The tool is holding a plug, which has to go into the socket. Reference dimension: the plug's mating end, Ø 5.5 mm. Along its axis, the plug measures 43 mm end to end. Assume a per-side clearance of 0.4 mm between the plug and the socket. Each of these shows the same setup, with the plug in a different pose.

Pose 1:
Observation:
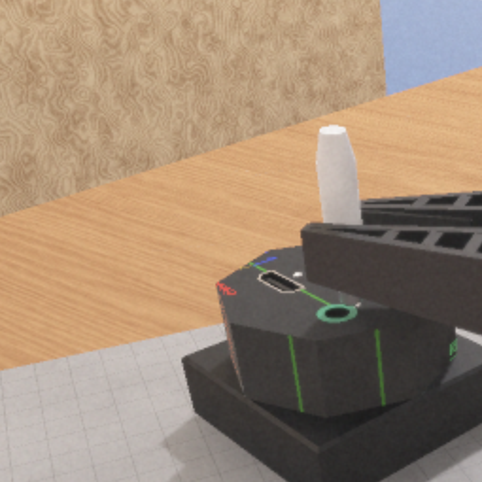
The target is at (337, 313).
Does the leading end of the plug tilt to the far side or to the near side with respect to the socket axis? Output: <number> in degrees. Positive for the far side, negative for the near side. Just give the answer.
3
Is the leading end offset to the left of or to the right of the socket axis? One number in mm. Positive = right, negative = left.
3.7
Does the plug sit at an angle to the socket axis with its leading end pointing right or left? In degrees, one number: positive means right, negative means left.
0
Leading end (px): (351, 302)
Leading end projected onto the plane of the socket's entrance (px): (352, 310)

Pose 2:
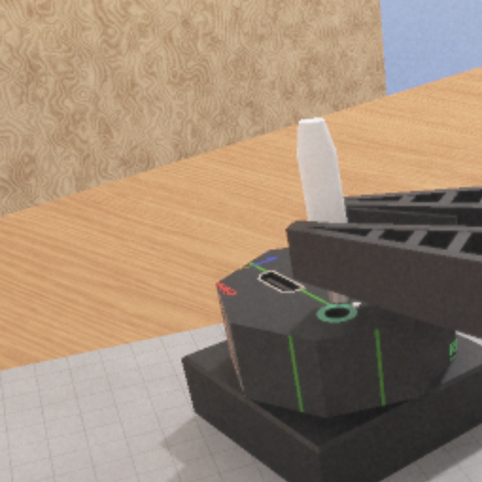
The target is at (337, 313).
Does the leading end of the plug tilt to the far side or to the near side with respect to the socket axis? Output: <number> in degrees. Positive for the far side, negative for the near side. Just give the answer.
-7
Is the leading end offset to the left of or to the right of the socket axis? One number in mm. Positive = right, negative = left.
1.2
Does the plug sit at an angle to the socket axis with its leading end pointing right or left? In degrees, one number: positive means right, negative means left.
2
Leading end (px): (341, 302)
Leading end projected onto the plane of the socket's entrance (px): (342, 313)

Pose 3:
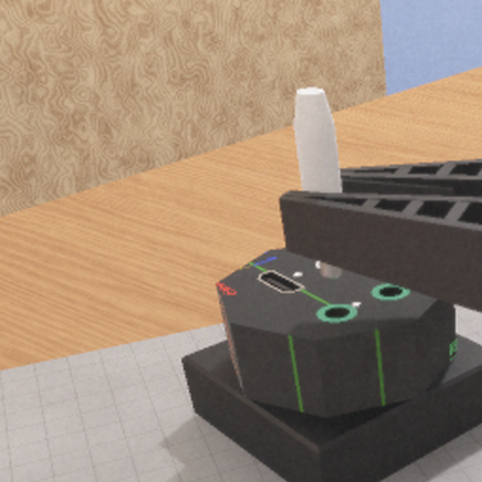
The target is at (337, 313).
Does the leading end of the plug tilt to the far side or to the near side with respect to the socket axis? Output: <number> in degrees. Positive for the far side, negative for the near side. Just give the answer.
0
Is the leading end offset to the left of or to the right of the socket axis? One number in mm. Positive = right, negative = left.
0.0
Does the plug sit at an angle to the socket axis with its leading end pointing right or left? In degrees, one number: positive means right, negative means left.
0
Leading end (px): (332, 275)
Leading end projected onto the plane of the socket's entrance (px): (337, 313)

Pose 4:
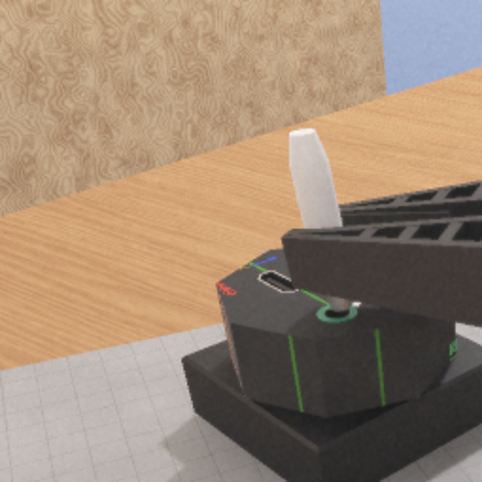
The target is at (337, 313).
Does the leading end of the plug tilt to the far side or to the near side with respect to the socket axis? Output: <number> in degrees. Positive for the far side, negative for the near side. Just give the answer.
-4
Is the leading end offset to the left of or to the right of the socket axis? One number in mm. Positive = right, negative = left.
1.2
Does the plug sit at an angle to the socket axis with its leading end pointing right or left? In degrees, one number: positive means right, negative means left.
5
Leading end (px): (341, 308)
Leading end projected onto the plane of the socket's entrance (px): (342, 313)

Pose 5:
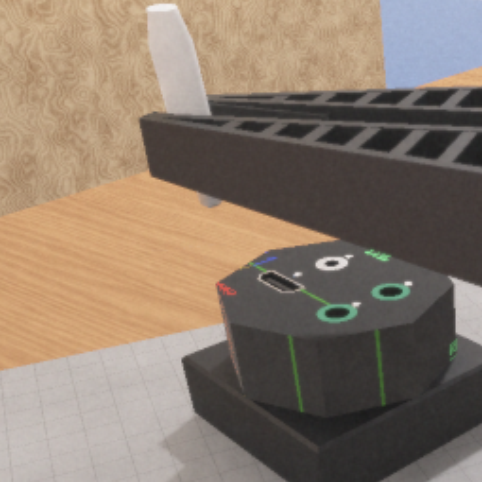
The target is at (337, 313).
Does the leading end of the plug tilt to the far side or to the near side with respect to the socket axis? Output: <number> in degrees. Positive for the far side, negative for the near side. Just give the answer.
6
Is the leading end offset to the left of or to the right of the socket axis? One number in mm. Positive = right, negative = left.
-24.8
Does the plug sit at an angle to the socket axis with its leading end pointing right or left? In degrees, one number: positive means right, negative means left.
3
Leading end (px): (212, 203)
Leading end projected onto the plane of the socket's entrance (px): (232, 304)

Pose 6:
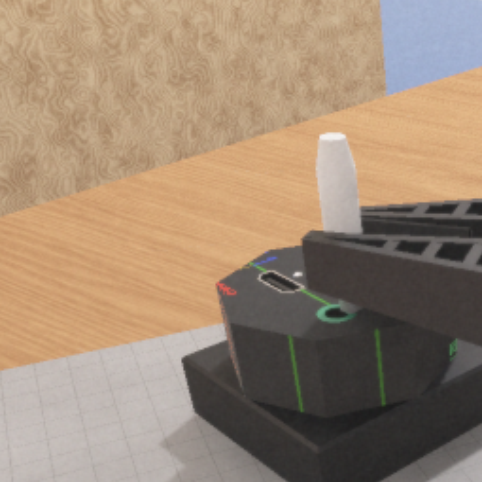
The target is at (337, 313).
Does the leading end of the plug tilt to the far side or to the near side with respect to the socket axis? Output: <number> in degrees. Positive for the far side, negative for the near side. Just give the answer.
0
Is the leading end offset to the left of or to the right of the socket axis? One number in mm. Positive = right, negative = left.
3.6
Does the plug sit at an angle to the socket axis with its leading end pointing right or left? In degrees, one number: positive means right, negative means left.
0
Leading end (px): (351, 310)
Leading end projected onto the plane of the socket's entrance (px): (351, 311)

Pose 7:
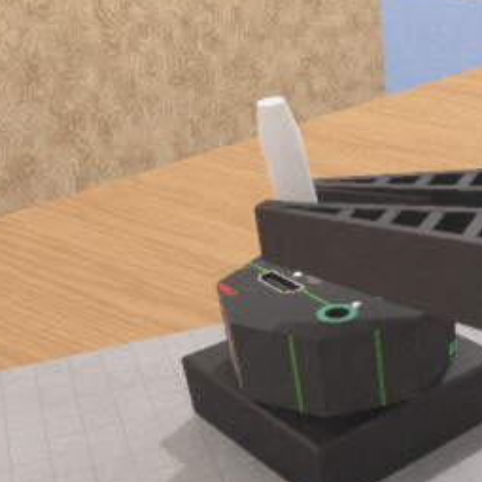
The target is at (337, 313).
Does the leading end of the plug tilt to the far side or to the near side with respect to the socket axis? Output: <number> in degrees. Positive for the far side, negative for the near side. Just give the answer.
2
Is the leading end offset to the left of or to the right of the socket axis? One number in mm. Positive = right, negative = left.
-3.5
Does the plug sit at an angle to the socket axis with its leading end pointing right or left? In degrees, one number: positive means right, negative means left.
7
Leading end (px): (318, 280)
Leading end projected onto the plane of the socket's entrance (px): (322, 314)

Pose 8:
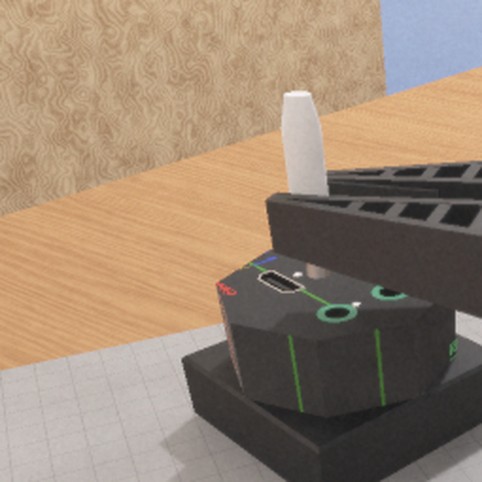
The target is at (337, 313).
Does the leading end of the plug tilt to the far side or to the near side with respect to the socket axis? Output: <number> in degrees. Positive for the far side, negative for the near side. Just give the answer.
-3
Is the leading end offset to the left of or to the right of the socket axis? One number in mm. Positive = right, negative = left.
-3.3
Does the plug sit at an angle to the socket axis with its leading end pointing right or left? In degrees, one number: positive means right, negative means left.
-1
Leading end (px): (318, 277)
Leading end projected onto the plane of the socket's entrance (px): (322, 308)
